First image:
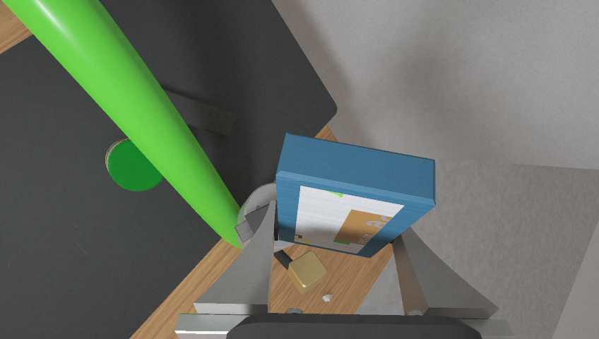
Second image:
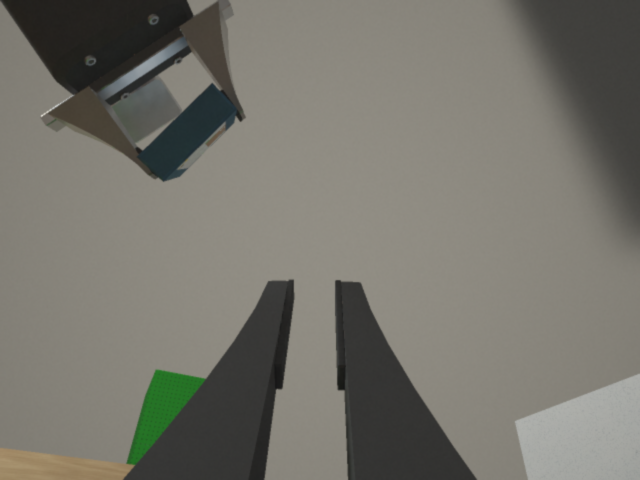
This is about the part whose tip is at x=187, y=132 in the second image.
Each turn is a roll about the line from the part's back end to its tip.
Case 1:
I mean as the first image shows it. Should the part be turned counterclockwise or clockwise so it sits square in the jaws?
Counterclockwise

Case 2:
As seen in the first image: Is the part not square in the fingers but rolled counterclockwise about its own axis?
No
